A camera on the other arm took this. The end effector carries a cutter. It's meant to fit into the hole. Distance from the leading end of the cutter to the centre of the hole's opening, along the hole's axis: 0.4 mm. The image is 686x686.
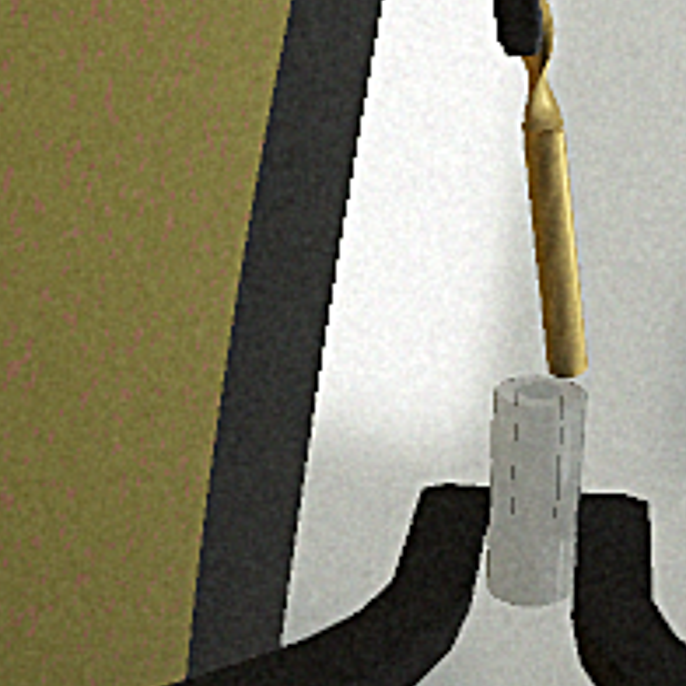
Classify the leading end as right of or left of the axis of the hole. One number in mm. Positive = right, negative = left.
2.9
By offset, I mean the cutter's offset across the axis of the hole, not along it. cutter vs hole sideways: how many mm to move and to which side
2.9 mm, left
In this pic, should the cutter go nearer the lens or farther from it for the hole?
Nearer
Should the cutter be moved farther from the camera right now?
No
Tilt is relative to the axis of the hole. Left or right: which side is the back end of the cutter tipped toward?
Left
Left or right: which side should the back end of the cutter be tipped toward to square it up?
Right
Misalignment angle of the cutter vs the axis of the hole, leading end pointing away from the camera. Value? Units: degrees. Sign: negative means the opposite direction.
6
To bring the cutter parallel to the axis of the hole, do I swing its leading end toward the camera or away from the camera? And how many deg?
6° toward
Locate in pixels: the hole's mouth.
[540, 390]
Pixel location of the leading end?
[568, 371]
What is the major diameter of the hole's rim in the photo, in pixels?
47
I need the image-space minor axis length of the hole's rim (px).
17
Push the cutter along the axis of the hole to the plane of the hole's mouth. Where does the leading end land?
[568, 374]
